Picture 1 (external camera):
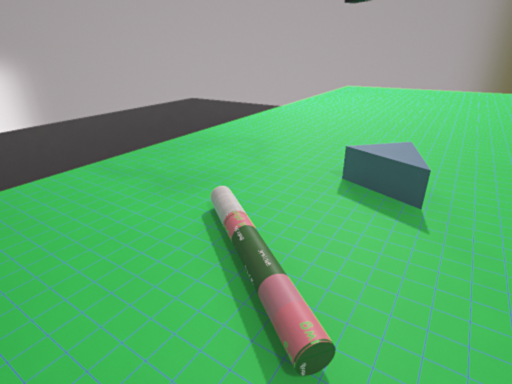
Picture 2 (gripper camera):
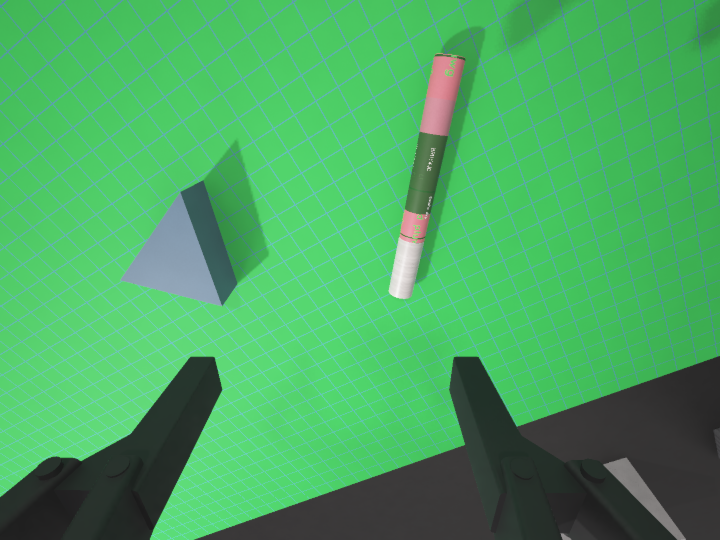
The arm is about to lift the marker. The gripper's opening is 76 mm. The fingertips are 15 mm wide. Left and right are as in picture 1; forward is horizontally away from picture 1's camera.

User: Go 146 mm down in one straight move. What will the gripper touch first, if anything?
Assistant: The marker
